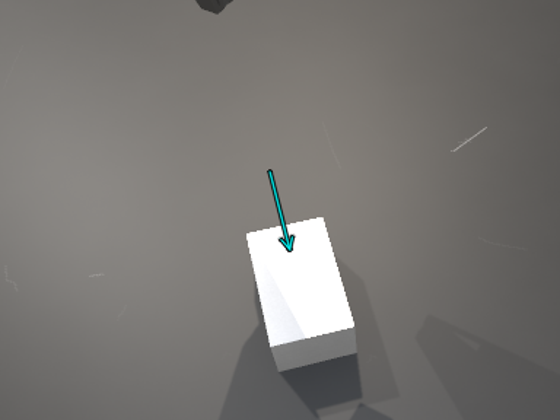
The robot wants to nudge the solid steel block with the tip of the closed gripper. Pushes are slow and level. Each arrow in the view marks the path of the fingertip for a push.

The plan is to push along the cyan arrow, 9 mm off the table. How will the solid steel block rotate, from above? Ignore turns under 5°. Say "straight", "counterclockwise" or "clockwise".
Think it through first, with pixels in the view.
The push goes from (269, 171) to (289, 249).
In the view, it goes mostly down.
The center of mass is at (301, 292).
The push's line passes through the center of mass.
Pushing down, through the center of mass, slides it with almost no turn.
Answer: straight
